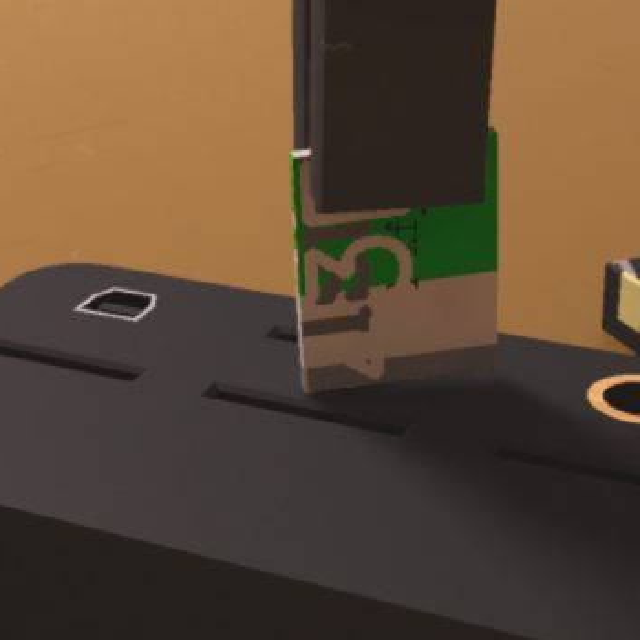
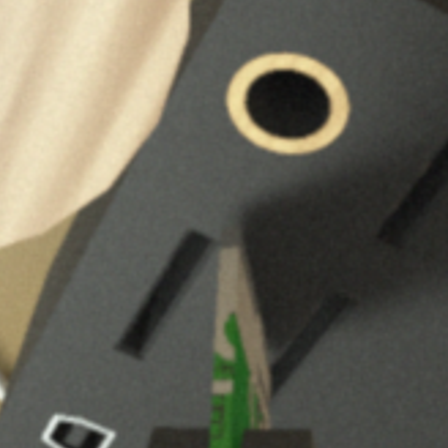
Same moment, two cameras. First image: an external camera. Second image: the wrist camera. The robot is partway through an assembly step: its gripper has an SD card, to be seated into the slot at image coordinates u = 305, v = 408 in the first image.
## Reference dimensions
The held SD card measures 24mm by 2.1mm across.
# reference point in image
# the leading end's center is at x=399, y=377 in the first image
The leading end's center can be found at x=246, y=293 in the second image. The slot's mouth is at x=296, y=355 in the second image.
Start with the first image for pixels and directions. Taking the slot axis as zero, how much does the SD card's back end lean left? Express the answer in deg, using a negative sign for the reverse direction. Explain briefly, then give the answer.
Leading end at x=399, y=377
20 mm back along its center line: x=395, y=233
If it were straight, that would be at x=402, y=226
The difference has a component of 7.3 px left
At about 8.54 px/mm, that's 7.3 / 8.54 = 0.9 mm
Its back end leans asin(0.9 / 20) = 3° that way, so its leading end points right
Answer: 3

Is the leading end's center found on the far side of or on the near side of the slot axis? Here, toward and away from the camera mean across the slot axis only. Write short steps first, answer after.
The first image: leading end at x=399, y=377, slot at x=305, y=408
The second image: leading end at x=246, y=293, slot at x=296, y=355
Let g be the gap along the axis, d the offset away from the first image's camera, and s the offset to the right in the first image
s ≈ 11.2 mm
In the first image it looks 4.0 mm out along the axis: 0.89 g + 0.45 d - 0.01 s = 4.0
In the second image it looks -7.2 mm across the axis (right is positive): -1.0 d + 0.01 s = -7.2
Solving: g = 0.9 mm, d = 7.3 mm
Answer: Far side

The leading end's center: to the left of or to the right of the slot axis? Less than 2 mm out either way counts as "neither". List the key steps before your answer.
Leading end at x=399, y=377, slot at x=305, y=408
Gap along the axis ≈ 1.0 mm
Pushed straight in, it lands at x=399, y=384
Its miss has a component of 93.0 px right
Scale that way ≈ 8.28 px/mm
Offset = 93.0 / 8.28 = 11.2 mm
Answer: Right

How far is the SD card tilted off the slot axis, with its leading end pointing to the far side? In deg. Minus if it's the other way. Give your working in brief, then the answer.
Leading end at x=399, y=377
20 mm back along its center line: x=395, y=233
If it were straight, that would be at x=402, y=226
The difference has a component of 6.5 px to the near side
At about 3.03 px/mm, that's 6.5 / 3.03 = 2.1 mm
Its back end leans asin(2.1 / 20) = 6° that way, so its leading end points to the far side
Answer: 6

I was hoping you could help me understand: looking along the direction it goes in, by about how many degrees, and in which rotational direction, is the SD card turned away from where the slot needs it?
34° counterclockwise
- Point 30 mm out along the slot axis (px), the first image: x=306, y=174
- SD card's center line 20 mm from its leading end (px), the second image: x=242, y=424
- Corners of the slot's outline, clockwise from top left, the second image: x=330, y=295, x=351, y=304, x=266, y=409, x=247, y=401
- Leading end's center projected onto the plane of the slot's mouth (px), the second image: x=247, y=287

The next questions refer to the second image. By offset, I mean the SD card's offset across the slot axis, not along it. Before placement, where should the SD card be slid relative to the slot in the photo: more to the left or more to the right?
It should be slid more to the right.
